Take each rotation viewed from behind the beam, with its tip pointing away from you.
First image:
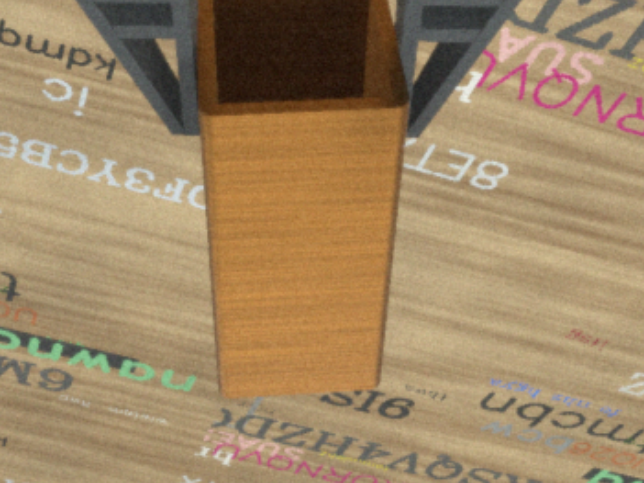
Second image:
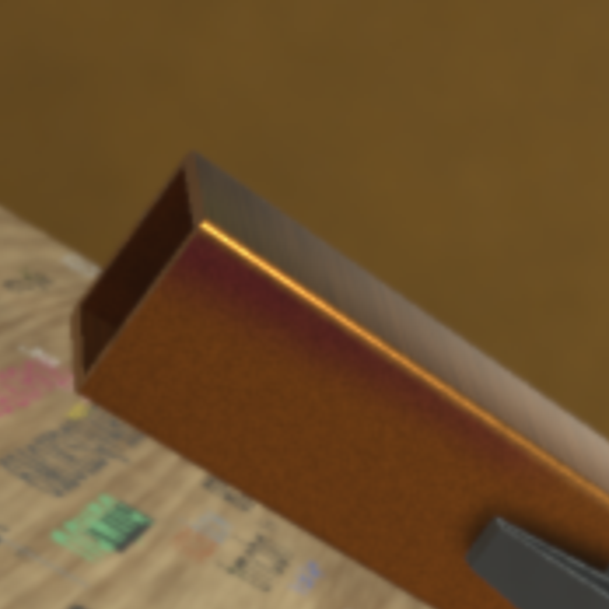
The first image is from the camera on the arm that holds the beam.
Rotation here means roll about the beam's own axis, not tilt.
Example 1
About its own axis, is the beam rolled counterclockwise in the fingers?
yes
